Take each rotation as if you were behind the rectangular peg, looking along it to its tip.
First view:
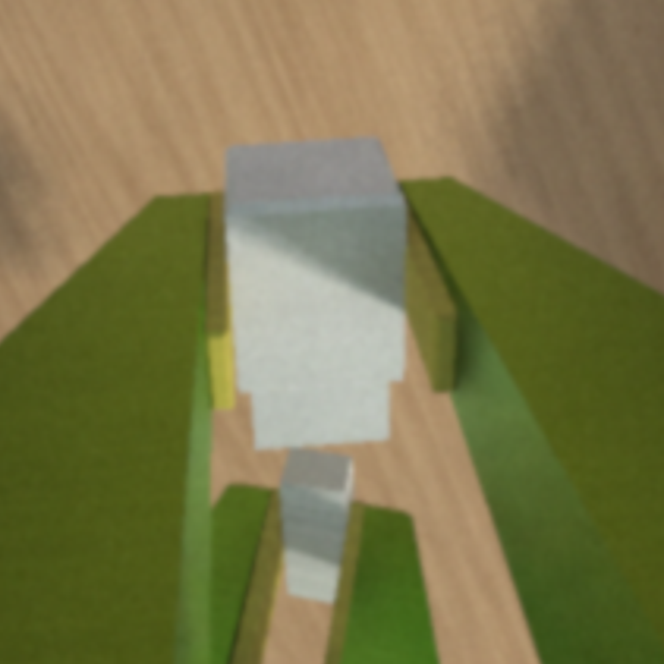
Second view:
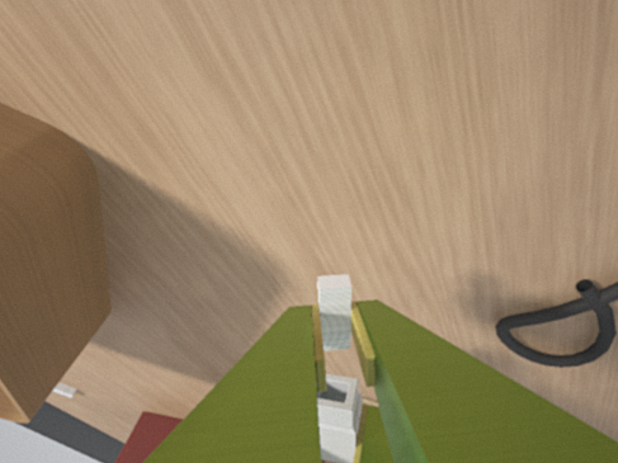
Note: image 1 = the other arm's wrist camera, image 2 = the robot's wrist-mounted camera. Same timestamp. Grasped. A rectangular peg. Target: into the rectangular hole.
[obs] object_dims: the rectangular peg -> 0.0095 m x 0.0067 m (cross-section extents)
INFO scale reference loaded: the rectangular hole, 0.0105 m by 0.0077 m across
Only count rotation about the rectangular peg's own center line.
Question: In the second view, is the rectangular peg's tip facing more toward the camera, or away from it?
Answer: Away
